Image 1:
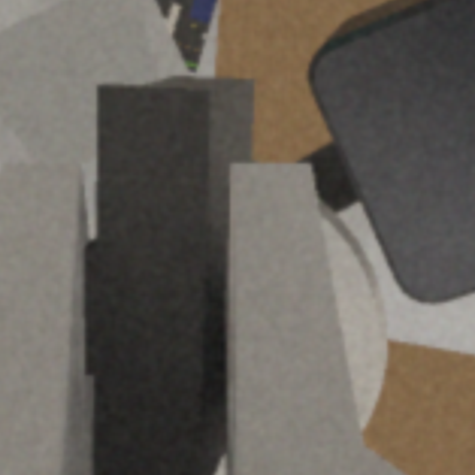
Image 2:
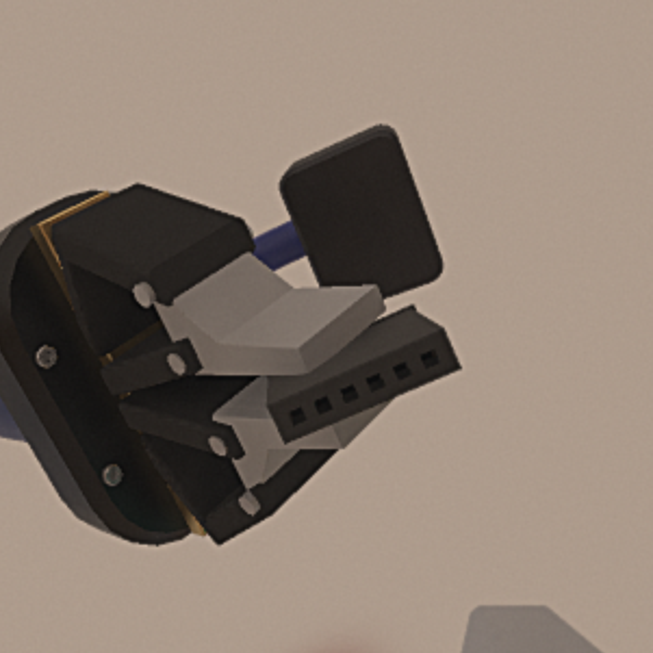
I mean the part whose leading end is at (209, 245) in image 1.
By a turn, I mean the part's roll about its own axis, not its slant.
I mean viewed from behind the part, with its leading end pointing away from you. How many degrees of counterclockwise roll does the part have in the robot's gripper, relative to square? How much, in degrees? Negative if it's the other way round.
-1.7
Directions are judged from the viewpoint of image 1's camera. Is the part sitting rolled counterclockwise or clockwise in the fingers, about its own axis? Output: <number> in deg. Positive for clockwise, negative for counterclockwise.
1.7
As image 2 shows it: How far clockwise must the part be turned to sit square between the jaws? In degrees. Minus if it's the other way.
1.7
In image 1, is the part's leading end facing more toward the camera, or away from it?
Away
